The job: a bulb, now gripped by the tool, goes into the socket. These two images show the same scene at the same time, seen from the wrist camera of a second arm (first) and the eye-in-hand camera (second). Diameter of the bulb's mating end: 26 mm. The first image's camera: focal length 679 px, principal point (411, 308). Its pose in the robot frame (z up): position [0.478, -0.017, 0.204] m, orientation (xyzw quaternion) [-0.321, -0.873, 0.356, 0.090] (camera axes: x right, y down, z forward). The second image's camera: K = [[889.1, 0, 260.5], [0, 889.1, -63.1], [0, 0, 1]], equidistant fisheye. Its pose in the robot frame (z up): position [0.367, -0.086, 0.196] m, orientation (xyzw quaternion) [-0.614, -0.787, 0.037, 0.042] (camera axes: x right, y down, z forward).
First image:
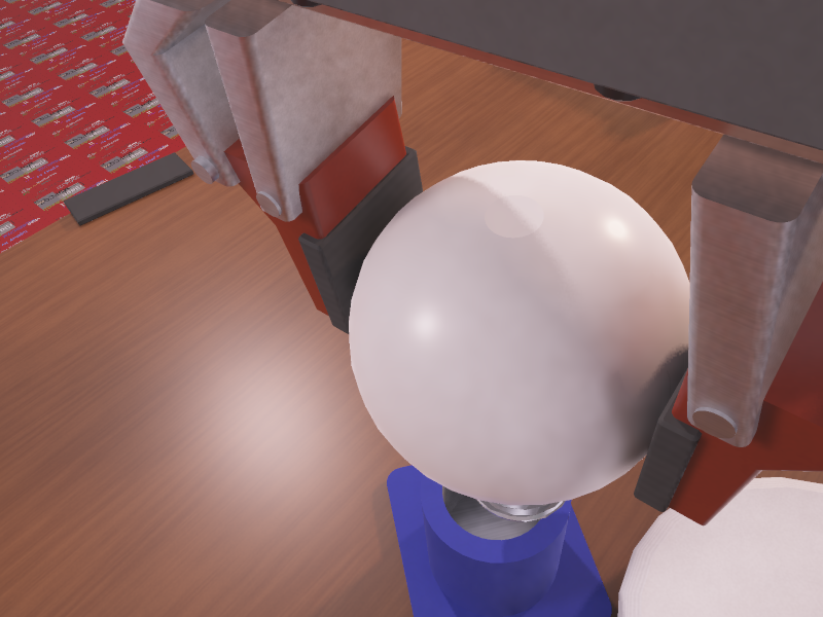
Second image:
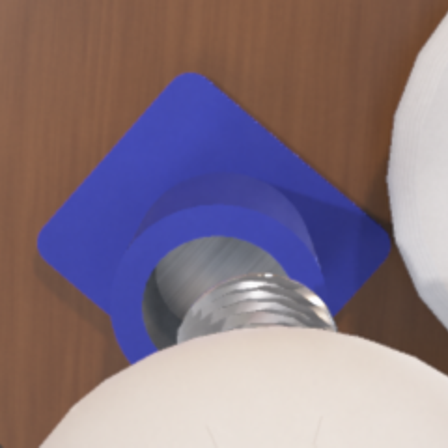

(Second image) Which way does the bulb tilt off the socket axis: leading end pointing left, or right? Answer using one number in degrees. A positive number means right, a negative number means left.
-1
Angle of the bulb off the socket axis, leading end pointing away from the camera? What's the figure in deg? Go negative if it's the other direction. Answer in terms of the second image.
-7
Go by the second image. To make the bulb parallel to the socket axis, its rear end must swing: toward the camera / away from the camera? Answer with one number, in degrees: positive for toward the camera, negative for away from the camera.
7
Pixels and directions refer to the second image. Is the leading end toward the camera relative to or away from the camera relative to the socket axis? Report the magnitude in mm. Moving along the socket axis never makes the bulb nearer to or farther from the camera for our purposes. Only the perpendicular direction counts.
away, 0.1 mm
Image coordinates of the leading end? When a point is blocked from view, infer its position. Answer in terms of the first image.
(519, 471)
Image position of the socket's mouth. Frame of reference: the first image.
(494, 489)
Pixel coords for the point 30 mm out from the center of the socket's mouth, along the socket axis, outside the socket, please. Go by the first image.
(497, 425)
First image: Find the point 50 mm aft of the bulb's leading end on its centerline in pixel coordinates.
(517, 360)
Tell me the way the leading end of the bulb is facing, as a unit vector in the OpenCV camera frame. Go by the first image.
[0.13, 0.59, 0.80]
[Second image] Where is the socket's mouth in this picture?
(218, 309)
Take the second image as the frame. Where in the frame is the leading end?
(257, 341)
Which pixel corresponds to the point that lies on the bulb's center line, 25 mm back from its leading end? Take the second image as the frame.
(264, 421)
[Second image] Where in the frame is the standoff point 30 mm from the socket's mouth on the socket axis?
(213, 369)
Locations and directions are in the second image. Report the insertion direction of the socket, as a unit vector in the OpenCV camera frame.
[-0.02, 0.11, 0.99]
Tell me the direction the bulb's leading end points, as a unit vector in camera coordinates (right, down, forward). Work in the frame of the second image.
[-0.04, -0.02, 1.00]
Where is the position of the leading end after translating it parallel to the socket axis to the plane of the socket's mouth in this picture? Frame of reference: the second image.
(256, 310)
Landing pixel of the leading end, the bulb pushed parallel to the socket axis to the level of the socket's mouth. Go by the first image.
(516, 503)
